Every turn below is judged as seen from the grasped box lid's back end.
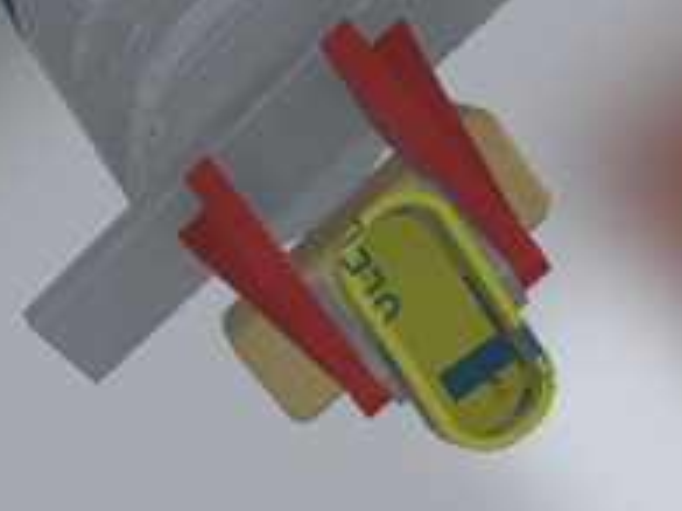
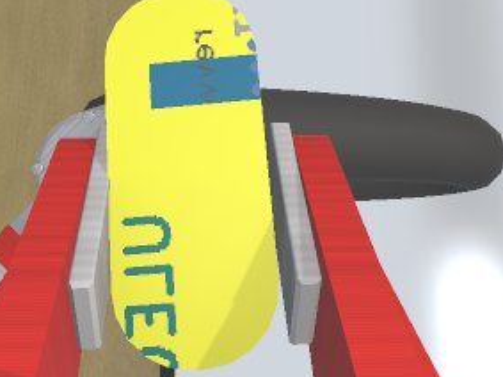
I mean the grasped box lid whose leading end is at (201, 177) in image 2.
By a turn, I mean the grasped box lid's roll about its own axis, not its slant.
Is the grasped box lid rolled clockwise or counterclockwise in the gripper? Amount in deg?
Counterclockwise, 3.6°
